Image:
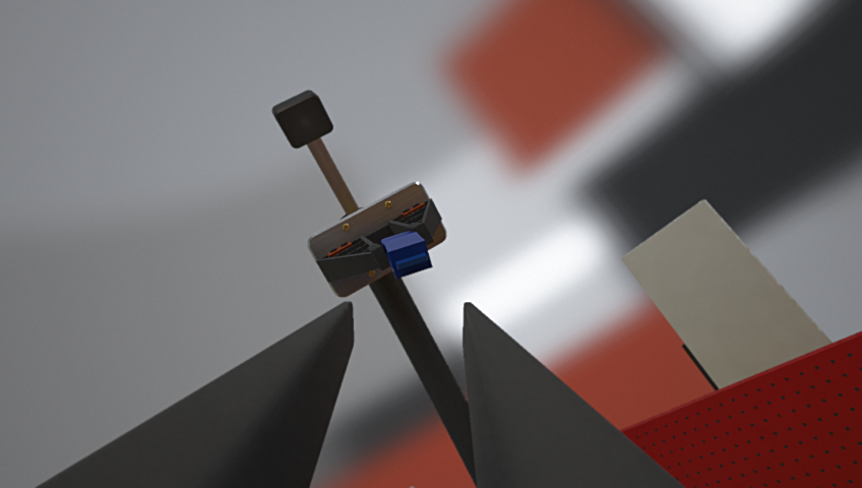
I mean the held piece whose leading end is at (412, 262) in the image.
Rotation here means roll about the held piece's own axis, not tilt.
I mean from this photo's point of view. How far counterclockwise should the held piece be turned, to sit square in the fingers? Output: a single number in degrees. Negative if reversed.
11
